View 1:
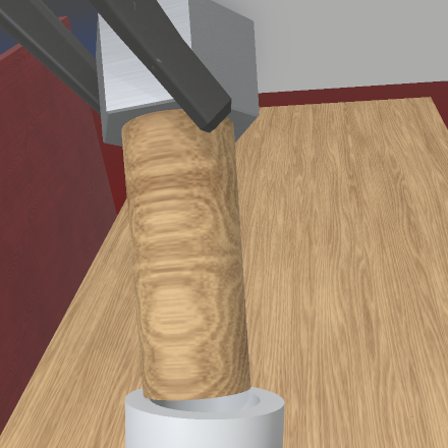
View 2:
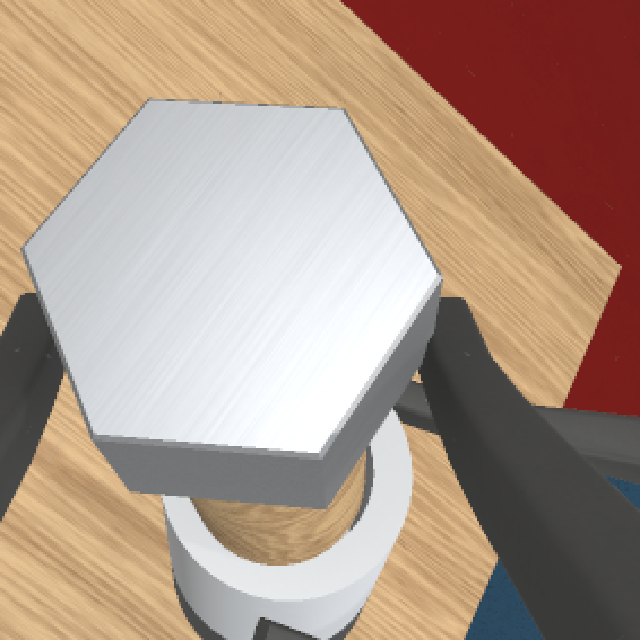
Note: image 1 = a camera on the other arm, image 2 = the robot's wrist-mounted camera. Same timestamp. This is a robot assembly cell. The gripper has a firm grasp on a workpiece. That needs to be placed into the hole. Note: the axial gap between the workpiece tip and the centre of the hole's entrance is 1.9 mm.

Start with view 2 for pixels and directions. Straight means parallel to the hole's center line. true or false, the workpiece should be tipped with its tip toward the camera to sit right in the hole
true

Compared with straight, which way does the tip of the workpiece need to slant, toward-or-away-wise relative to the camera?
Toward the camera

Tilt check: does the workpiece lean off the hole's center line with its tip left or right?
Right

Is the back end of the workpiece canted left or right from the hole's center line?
Left

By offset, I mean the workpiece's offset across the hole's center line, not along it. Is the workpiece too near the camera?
Yes

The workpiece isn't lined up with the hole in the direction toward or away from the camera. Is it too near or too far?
Too near
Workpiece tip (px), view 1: (197, 390)
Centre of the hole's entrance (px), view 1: (205, 398)
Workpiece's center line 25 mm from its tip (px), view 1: (190, 303)
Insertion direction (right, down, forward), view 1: [-0.03, 0.99, 0.15]
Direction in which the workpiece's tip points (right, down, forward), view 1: [0.07, 0.99, 0.09]
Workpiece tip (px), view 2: (277, 472)
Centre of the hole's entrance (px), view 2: (285, 465)
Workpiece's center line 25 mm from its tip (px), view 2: (268, 436)
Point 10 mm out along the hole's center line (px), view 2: (288, 447)
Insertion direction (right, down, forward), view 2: [-0.01, 0.58, 0.82]
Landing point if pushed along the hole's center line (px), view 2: (276, 476)
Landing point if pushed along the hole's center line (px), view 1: (197, 397)

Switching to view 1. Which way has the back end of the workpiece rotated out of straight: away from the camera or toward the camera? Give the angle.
Away from the camera, 4°

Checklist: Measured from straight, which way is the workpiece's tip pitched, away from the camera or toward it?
The tip is pitched 4° toward the camera.
